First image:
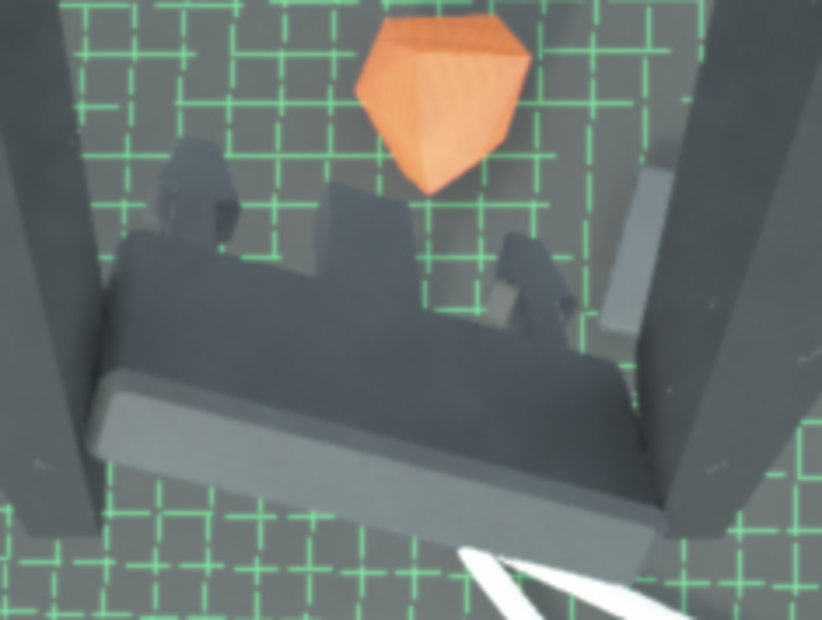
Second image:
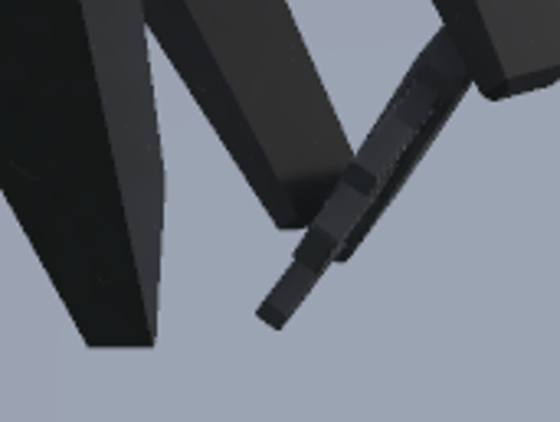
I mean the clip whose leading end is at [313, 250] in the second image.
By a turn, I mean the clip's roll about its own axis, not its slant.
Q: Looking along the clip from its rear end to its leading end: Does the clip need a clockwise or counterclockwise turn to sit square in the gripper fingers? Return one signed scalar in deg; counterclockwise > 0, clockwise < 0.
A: 18
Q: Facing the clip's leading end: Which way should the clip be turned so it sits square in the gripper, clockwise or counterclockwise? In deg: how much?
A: 18 deg clockwise
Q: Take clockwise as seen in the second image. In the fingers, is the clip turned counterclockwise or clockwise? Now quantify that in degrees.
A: 18 deg counterclockwise
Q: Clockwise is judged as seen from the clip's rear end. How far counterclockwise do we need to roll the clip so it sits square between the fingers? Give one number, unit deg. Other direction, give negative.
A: 18
